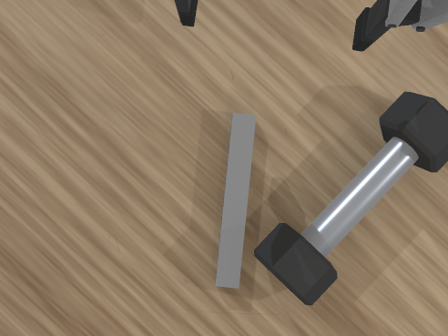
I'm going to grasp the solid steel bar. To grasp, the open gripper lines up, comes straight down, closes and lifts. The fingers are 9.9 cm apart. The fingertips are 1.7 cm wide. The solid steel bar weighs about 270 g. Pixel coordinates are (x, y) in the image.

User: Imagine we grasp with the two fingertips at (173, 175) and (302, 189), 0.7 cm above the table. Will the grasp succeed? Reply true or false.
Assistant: true
